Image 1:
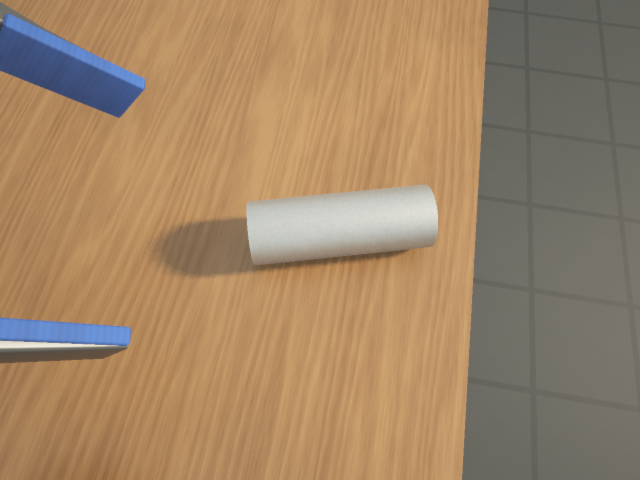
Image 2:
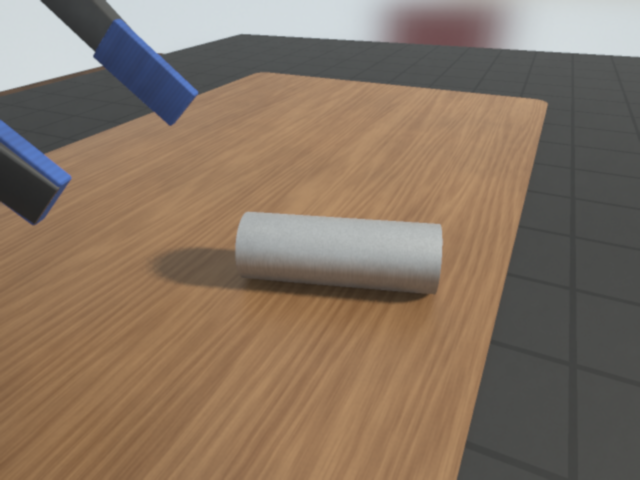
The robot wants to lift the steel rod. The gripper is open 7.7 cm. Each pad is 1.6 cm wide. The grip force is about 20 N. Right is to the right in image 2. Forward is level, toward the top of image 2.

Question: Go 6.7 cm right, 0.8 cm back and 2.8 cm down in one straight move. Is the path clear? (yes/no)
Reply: yes
